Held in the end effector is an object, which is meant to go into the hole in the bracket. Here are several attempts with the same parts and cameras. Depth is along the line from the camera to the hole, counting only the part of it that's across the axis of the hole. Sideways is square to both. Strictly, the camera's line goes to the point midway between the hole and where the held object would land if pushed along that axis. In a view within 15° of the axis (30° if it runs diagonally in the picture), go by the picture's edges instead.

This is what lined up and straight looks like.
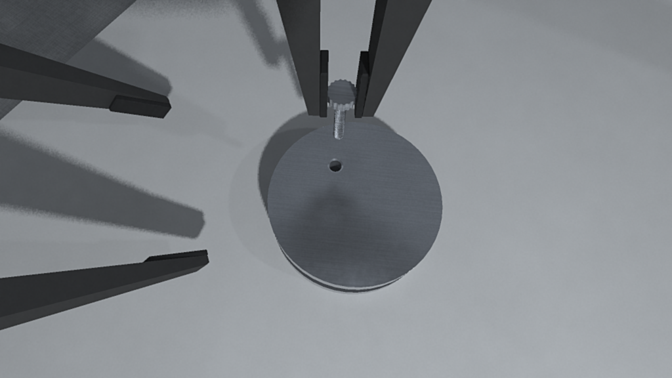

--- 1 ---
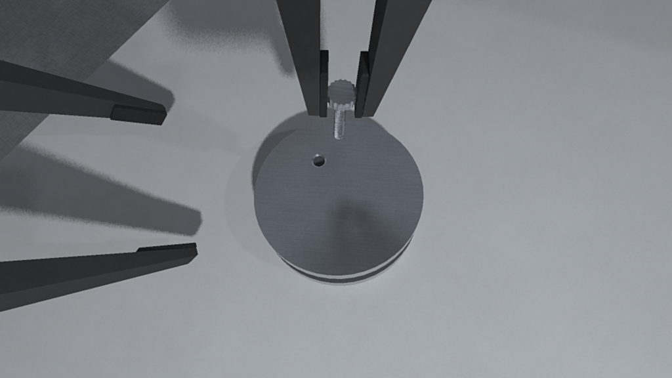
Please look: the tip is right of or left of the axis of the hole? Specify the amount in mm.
9.6 mm right
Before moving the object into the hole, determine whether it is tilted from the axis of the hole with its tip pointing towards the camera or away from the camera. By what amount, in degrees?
3 degrees away
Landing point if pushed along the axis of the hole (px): (342, 172)

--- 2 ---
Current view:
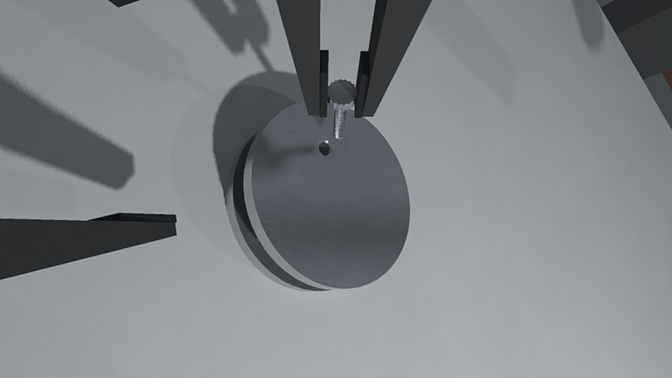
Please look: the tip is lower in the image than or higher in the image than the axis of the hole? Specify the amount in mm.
1.7 mm higher
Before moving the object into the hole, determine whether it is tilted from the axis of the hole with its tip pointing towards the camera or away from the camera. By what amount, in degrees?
25 degrees away
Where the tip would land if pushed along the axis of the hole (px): (325, 142)

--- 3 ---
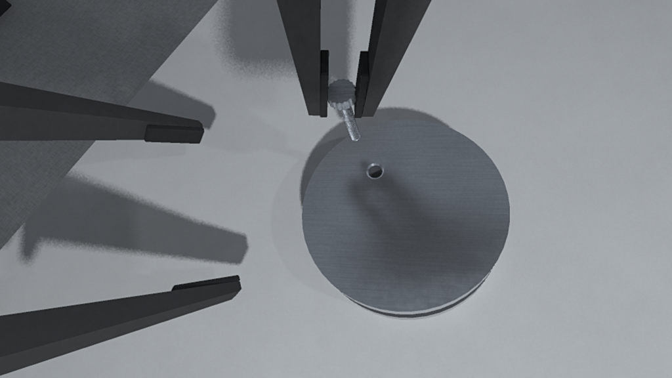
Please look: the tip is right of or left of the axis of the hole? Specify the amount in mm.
3.4 mm left
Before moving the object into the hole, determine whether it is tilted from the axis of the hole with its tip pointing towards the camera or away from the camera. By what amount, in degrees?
0 degrees
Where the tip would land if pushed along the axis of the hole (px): (359, 151)

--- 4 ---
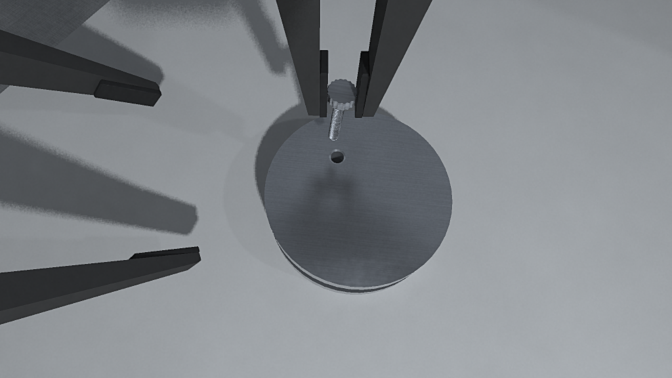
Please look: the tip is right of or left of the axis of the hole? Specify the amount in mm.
2.3 mm left
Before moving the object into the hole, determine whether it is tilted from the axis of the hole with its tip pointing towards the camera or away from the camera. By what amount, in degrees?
2 degrees towards
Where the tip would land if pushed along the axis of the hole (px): (331, 154)

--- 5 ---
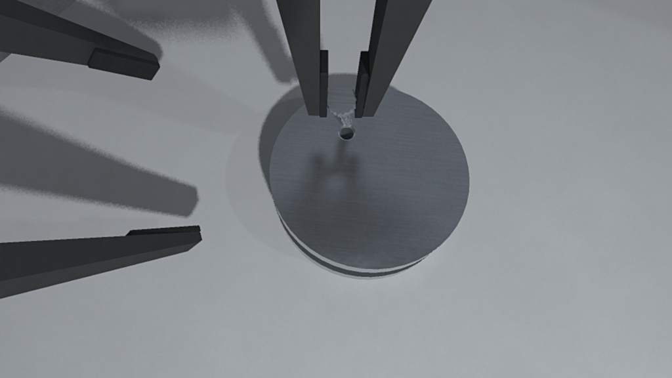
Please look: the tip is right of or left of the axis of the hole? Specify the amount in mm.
0.3 mm left
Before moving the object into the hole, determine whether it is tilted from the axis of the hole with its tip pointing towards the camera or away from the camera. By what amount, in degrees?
16 degrees away
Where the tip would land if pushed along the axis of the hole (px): (346, 128)

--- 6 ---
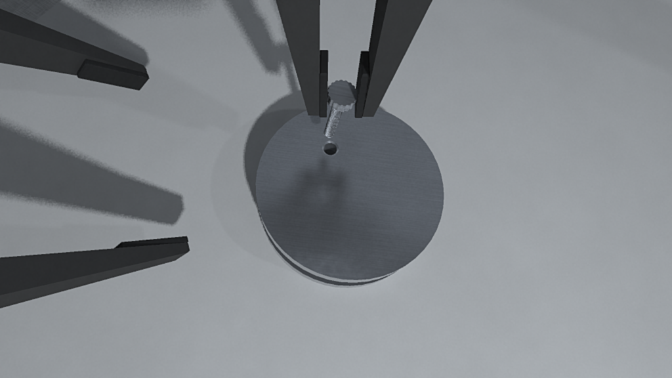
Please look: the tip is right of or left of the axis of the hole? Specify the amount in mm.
1.8 mm left
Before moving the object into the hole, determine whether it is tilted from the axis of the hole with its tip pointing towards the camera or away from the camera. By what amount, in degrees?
0 degrees
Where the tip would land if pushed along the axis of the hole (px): (325, 148)

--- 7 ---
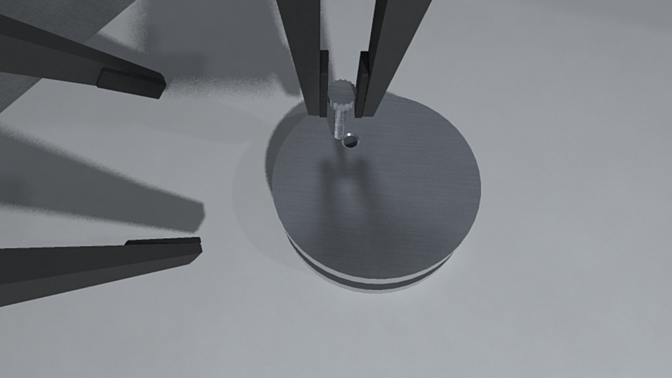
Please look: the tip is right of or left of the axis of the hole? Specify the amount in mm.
4.6 mm left
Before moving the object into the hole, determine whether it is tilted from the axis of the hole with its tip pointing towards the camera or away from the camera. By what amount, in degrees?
5 degrees away
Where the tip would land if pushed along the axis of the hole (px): (338, 137)
